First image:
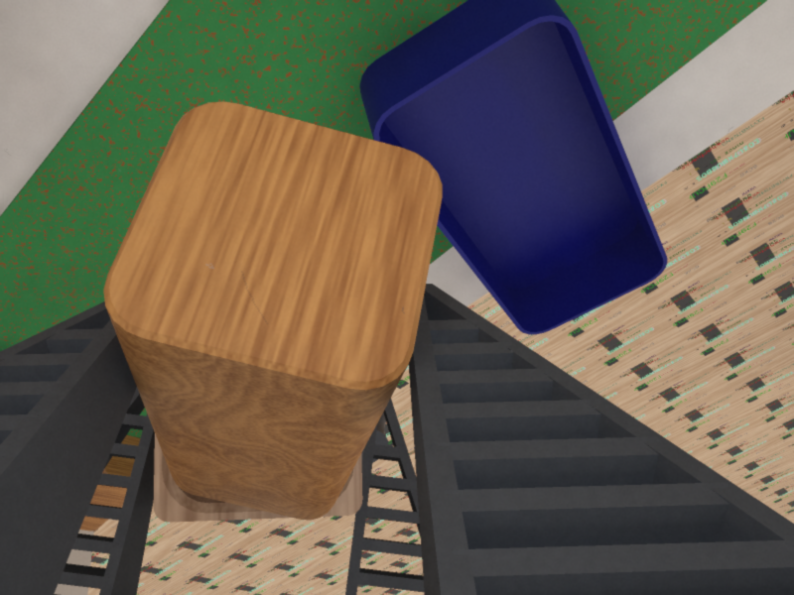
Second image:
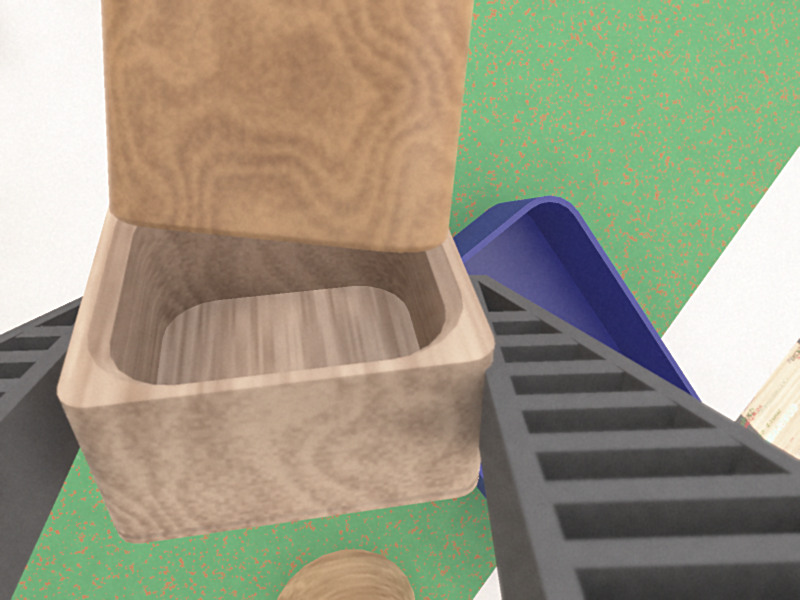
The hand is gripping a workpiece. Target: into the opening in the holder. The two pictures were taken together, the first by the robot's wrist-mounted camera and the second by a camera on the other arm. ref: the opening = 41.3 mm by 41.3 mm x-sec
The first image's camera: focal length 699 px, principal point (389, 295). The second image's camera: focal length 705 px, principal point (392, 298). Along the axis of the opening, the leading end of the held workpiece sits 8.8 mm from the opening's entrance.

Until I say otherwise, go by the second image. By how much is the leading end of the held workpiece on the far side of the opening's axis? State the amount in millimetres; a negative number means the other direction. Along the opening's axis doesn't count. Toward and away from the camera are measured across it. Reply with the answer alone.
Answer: -2.9
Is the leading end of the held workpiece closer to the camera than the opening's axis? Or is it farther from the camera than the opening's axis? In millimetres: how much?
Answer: closer, 2.9 mm
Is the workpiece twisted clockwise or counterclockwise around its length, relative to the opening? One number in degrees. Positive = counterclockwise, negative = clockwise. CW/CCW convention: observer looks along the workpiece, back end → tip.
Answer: -15
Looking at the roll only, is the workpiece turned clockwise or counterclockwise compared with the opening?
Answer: clockwise
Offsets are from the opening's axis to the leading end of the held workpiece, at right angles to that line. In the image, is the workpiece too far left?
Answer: No
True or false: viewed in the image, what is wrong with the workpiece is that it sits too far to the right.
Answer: True
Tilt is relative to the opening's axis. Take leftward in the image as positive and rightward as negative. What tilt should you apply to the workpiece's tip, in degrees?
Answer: -9°
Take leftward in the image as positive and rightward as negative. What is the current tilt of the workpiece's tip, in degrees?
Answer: 9°
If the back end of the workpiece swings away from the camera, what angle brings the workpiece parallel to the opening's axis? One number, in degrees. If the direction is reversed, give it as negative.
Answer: -20
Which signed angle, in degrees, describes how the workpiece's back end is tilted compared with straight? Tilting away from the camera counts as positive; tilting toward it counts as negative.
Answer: +20°
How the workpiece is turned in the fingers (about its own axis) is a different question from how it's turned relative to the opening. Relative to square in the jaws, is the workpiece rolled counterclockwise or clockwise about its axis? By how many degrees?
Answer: clockwise, 12°
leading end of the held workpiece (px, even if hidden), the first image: (269, 426)
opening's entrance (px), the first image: (258, 413)
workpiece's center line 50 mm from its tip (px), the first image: (278, 335)
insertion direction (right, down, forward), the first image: [-0.05, 0.14, 0.99]
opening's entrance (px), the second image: (276, 255)
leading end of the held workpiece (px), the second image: (300, 207)
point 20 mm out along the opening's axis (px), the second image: (258, 116)
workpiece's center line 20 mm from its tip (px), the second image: (307, 37)
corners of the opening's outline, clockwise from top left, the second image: (136, 191), (400, 169), (462, 339), (93, 382)
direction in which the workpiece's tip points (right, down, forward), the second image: [-0.08, 0.95, 0.31]
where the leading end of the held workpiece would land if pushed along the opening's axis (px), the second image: (306, 264)
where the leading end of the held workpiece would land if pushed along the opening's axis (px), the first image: (274, 425)
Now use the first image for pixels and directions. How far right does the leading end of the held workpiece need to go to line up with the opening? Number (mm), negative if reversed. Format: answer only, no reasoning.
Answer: -3.8
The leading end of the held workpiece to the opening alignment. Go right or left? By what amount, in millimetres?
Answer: left, 3.8 mm
